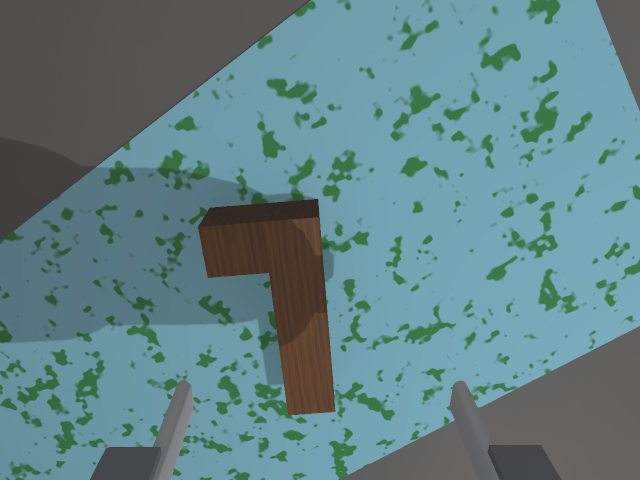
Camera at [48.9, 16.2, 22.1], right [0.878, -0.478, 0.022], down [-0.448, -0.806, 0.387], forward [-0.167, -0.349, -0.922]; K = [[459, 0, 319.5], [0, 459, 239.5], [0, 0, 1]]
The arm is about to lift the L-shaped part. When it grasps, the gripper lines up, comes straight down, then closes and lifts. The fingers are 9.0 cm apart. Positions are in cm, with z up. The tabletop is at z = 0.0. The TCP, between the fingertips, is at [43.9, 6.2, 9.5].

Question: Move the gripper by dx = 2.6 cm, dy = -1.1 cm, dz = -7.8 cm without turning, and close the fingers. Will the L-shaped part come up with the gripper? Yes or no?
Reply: No
